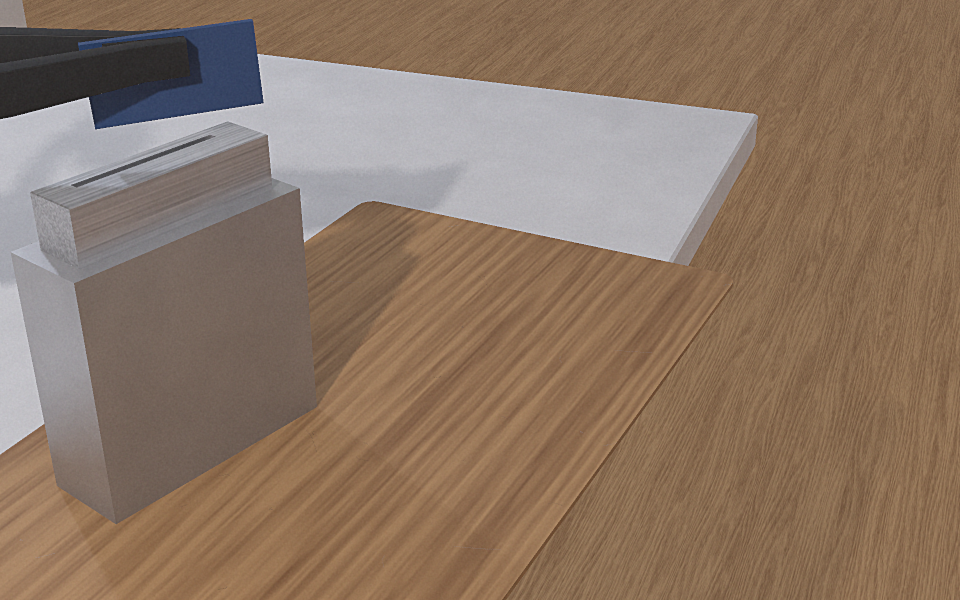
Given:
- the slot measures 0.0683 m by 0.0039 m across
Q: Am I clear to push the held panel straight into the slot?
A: No. Tilt the held panel's tail end 2.3 deg right and 2.3 deg farther from the camera, pivoting on its leading end. Twist it 31.8 deg counterclockwise, as seen from its tail end. Shift the held panel 15.5 mm left and 9.3 mm closer to the camera. Then slide it straight in.
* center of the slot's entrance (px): (146, 159)
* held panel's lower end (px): (180, 115)
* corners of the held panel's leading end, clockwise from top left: (95, 127), (262, 101), (263, 103), (95, 129)
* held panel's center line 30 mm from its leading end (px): (168, 43)
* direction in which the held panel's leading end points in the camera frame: [0.04, 0.86, 0.52]
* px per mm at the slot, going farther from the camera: 0.9
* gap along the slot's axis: 14.0 mm
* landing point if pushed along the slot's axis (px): (184, 147)
